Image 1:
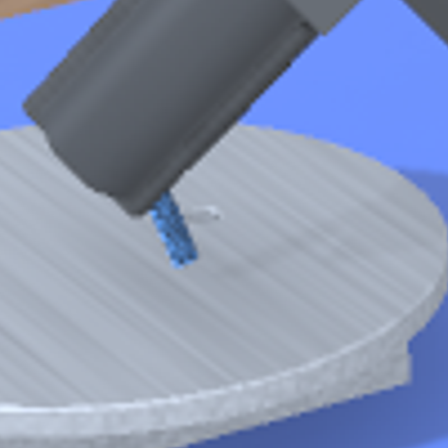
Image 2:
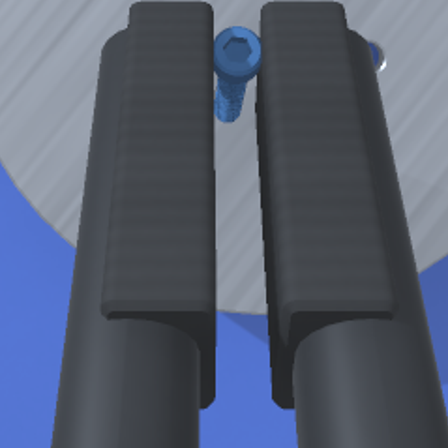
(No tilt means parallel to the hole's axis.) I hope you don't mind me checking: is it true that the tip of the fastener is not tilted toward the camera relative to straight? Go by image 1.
No

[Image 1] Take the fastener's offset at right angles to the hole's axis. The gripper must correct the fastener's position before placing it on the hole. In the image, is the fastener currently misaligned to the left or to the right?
To the left

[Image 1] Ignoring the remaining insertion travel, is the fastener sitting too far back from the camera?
No.

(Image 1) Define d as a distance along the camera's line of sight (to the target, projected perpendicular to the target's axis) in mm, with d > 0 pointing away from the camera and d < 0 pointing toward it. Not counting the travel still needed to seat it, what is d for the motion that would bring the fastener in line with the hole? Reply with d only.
17

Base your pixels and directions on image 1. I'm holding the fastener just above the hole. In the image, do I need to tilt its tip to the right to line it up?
No

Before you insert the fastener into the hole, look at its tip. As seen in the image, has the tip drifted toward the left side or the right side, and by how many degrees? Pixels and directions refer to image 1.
The right side, 19 degrees

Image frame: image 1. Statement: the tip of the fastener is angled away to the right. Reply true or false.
true
